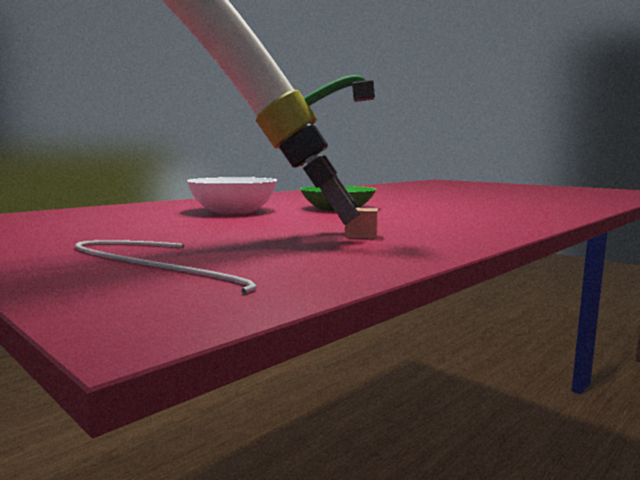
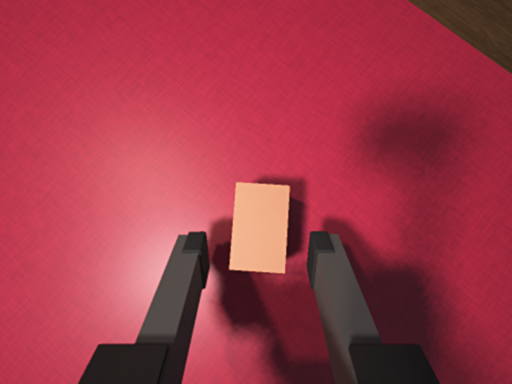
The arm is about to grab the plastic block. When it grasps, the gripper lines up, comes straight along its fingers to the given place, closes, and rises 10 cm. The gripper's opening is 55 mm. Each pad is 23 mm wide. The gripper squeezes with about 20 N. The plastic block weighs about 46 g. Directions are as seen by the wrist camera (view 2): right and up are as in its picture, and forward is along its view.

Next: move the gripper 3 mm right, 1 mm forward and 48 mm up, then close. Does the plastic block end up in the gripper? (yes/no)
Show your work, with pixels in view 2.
Open fingertips: (213, 163) and (312, 163)
Their height above the table: 33 mm
Way in: clear.
The fingers overlap it by 15 mm from their tips.
Width at the pads: 28 mm
Once gripped, the pads press on it head-on.
Weight: about 46 g
Center of mass: (259, 226)
The pads can hold that.
Answer: yes
